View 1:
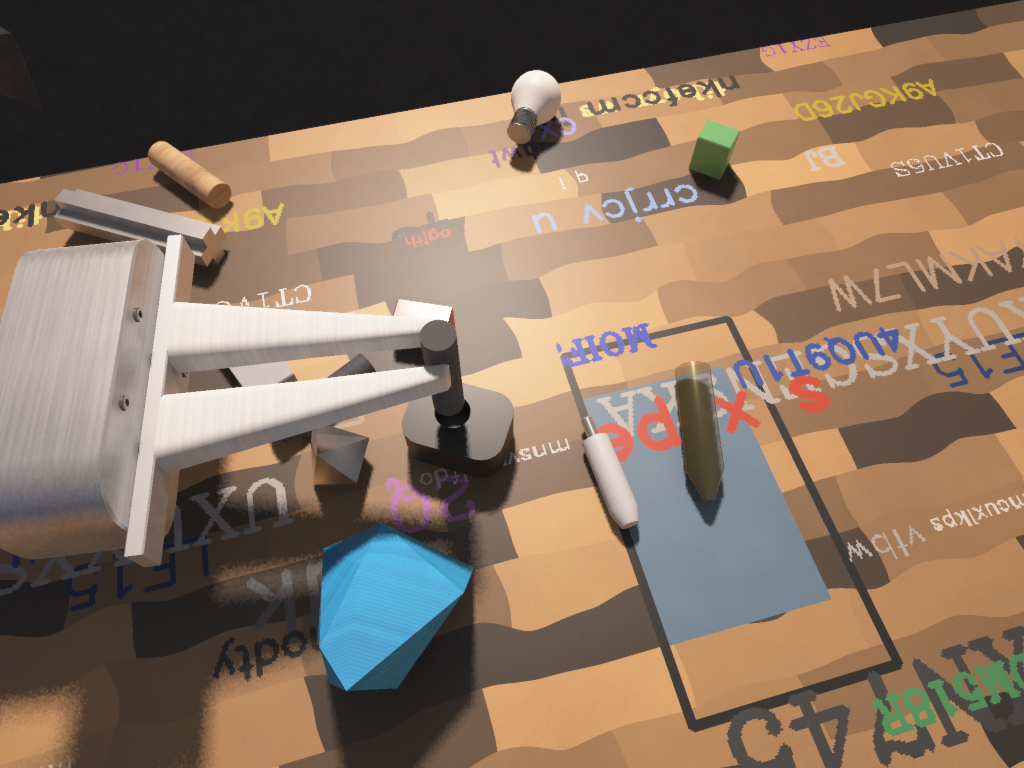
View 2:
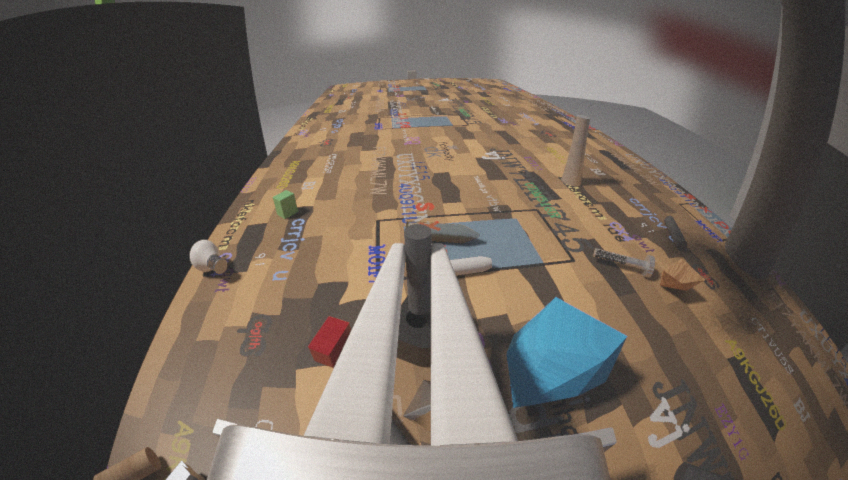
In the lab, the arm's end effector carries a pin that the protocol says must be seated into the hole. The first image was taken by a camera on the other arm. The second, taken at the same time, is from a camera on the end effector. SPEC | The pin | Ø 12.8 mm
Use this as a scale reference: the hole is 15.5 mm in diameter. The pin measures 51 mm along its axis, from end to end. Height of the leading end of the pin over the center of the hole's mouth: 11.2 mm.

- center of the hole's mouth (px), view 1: (452, 411)
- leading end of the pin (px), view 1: (448, 402)
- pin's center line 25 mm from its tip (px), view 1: (443, 372)
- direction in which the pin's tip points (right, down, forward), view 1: [-0.01, 0.48, 0.88]
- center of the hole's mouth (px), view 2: (418, 317)
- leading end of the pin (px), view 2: (419, 306)
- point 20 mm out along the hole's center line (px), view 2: (417, 294)
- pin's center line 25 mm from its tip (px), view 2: (418, 273)
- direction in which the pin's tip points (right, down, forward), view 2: [0.01, 0.80, 0.60]
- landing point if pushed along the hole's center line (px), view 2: (420, 319)
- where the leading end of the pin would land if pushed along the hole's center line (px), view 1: (450, 414)

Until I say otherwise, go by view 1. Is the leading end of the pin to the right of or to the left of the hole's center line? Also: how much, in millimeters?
left, 0.9 mm

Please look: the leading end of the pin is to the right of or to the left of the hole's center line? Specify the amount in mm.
left, 0.9 mm
